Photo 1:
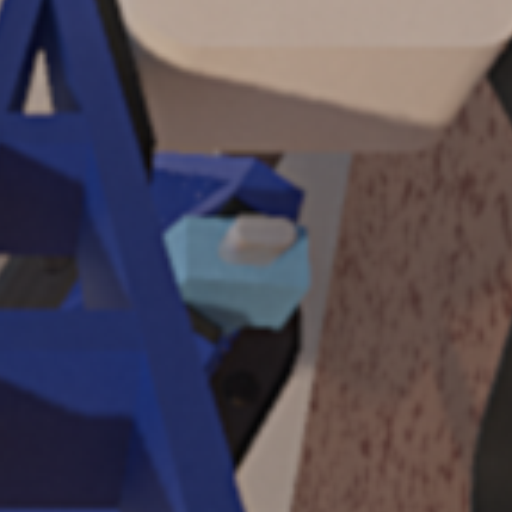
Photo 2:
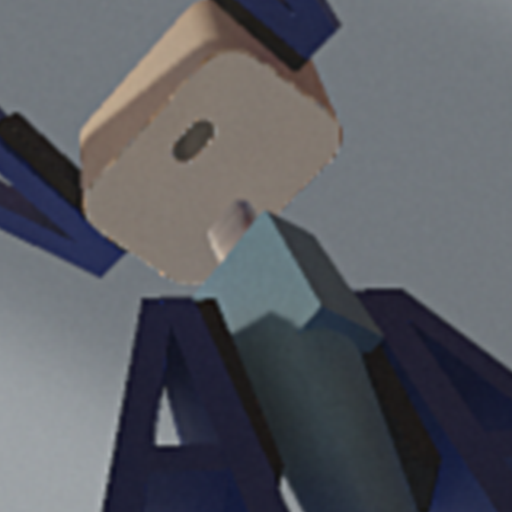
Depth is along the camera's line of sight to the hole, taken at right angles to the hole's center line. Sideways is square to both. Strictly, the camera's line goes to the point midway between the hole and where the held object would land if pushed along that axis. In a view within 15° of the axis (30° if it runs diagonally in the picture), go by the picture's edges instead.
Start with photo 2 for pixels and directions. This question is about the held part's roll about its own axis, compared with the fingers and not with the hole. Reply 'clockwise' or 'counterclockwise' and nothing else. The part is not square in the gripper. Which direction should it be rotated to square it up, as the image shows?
counterclockwise

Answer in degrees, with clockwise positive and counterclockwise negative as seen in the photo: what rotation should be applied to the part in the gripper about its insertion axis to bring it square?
-31.3°

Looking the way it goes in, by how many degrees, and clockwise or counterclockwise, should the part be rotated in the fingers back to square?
It should be rotated 31.3° counterclockwise back to square.

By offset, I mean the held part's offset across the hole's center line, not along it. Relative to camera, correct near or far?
Far

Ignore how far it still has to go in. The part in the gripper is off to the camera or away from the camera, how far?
To the camera, 2.8 mm.

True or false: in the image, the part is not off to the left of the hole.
True

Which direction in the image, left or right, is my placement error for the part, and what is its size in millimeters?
Right, 1.7 mm

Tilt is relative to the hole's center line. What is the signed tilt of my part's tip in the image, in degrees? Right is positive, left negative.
-6.2°

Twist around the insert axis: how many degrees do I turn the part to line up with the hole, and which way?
5.1°, clockwise

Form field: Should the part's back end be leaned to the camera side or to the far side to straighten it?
The back end should be leaned 6.5° to the camera side.
